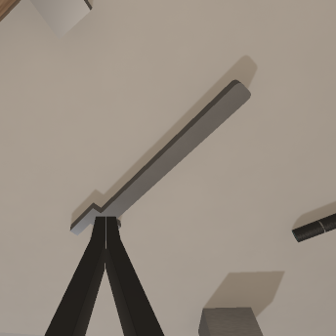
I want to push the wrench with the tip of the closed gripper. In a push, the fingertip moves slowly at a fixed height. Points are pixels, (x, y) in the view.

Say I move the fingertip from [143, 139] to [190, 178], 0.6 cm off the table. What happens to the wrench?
It slides, and turns clockwise by about 30° (seen from above).
